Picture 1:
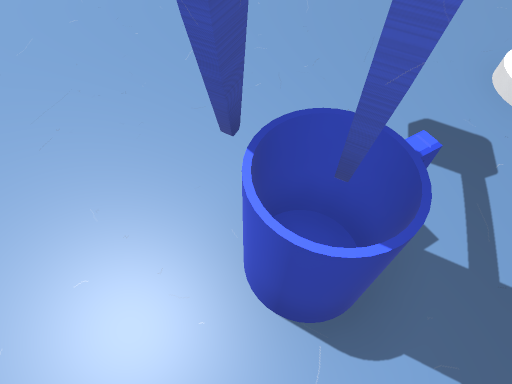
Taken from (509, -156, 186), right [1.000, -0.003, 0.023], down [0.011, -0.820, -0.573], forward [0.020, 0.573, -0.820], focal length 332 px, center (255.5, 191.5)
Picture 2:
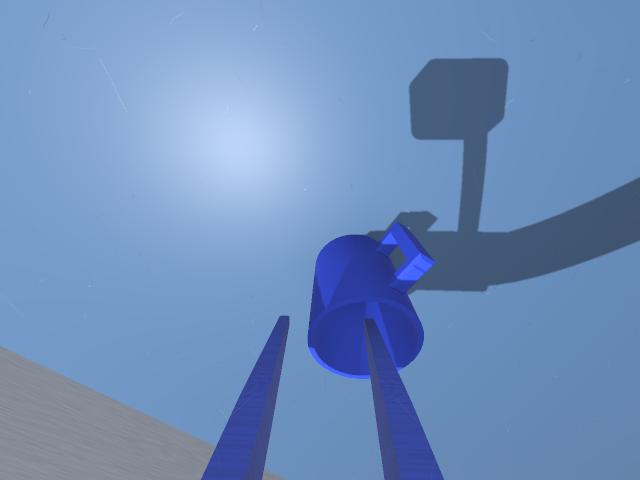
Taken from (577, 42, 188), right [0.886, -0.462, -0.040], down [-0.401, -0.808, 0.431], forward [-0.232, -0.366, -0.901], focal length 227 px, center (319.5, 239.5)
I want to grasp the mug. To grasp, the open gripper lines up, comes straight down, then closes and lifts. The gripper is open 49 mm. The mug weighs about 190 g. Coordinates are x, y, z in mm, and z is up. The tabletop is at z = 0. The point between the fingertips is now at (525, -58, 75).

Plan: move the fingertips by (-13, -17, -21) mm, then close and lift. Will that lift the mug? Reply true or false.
true
